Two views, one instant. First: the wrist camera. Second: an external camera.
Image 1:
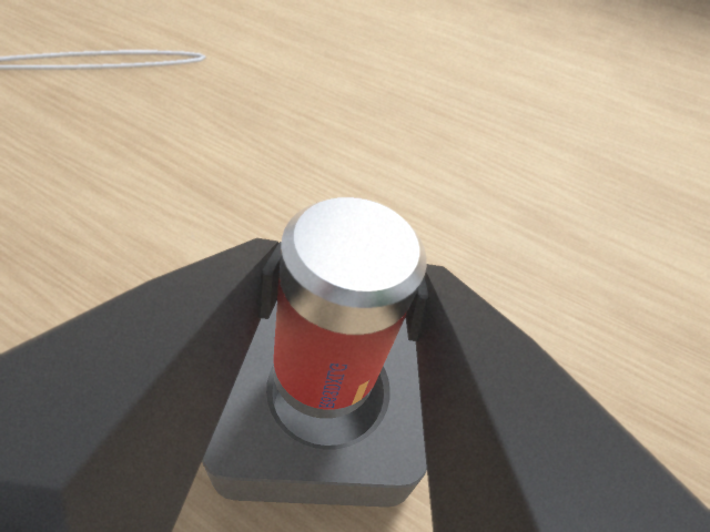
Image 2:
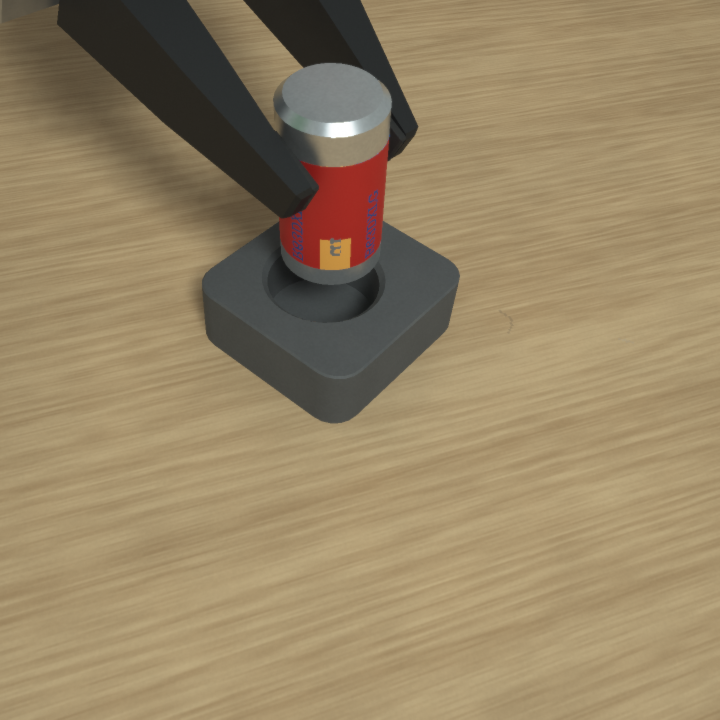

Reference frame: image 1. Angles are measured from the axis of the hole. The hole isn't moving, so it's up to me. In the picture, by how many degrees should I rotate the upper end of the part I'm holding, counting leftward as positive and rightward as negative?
3°

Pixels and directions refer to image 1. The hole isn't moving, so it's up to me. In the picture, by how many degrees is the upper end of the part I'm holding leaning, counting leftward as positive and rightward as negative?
-3°

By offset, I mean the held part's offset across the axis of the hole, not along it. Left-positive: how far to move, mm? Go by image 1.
-1.9 mm
